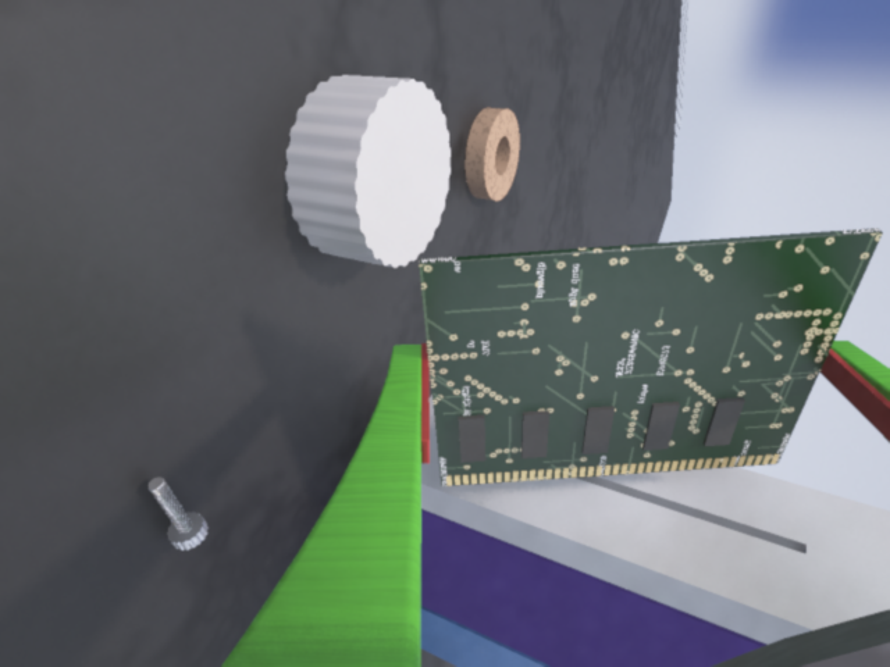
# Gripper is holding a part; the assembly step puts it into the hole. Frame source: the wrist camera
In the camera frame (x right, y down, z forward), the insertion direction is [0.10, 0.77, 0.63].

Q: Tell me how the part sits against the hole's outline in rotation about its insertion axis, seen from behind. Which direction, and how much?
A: Counterclockwise, 30 degrees

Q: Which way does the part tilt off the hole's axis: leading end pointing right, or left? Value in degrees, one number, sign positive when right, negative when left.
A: -2

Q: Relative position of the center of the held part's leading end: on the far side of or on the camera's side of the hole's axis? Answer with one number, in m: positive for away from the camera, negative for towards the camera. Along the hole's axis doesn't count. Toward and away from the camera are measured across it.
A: -0.0071

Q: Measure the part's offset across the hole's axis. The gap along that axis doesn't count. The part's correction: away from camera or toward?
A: Away from the camera.

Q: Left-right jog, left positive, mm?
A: -5.7 mm

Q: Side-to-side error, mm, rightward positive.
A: -5.7 mm
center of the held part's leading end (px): (608, 473)
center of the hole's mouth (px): (629, 491)
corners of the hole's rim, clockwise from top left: (491, 442), (803, 543), (802, 552), (487, 449)
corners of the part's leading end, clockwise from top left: (448, 481), (767, 460), (770, 465), (449, 486)
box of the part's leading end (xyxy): [448, 460, 770, 486]
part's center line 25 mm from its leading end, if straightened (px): (616, 400)
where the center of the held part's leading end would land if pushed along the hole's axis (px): (604, 509)
